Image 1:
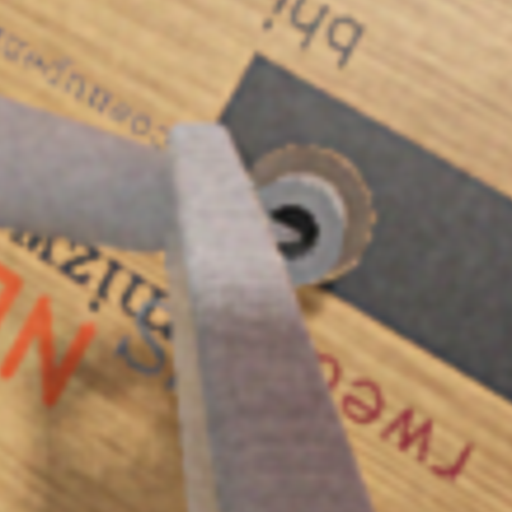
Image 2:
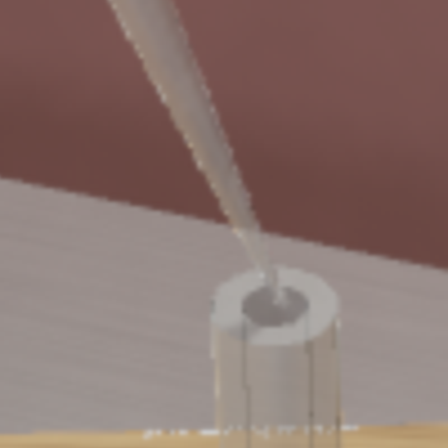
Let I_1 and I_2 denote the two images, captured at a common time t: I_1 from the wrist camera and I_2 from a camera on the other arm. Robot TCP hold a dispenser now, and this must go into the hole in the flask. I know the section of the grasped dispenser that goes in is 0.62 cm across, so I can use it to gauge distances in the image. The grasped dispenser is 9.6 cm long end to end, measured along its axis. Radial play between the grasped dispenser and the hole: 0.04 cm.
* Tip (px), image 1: (296, 237)
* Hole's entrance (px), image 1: (291, 232)
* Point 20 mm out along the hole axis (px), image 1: (285, 240)
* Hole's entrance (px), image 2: (275, 306)
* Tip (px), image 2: (282, 304)
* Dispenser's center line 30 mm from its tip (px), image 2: (178, 80)
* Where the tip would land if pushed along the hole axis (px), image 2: (282, 307)
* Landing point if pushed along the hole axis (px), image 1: (296, 236)
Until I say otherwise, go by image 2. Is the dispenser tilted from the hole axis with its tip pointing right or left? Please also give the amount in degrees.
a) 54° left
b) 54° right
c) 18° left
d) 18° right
d
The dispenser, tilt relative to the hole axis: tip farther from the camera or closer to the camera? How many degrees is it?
Farther, 2°
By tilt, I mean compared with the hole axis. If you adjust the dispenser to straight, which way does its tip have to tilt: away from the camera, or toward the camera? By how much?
Toward the camera, 2 degrees
